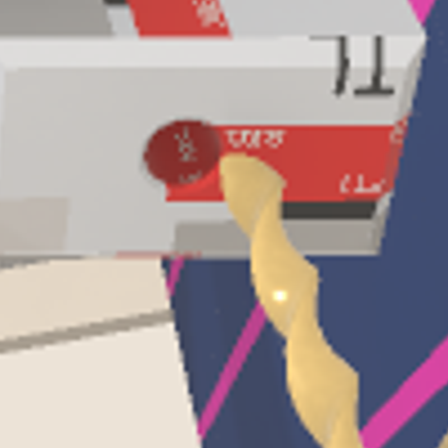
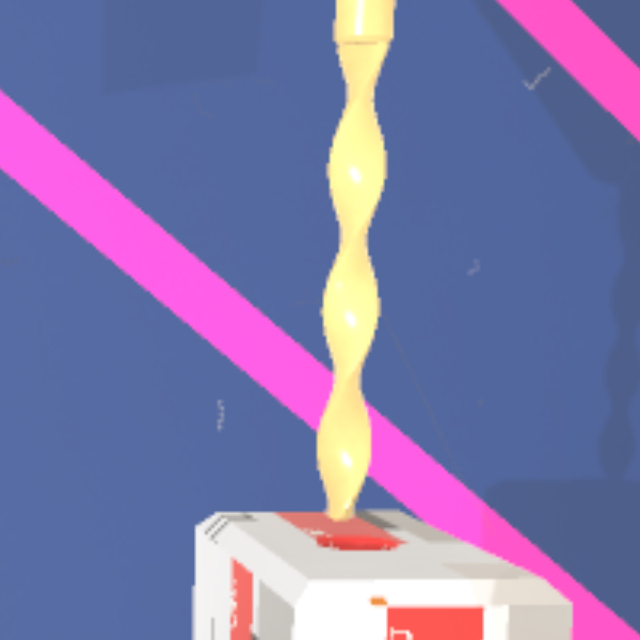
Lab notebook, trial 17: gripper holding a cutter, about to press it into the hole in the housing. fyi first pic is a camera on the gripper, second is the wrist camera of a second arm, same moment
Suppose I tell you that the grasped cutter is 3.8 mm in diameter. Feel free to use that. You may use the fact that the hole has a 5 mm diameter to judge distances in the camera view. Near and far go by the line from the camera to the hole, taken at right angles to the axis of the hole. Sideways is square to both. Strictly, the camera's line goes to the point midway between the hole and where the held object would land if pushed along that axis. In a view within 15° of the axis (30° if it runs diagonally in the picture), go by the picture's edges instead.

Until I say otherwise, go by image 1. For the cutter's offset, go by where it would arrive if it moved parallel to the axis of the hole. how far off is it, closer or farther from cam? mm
farther, 2 mm
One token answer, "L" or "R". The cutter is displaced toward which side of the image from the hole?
R
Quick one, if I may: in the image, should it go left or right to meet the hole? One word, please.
left
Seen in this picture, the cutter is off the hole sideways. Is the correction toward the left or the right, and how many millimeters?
Toward the left, 3 mm
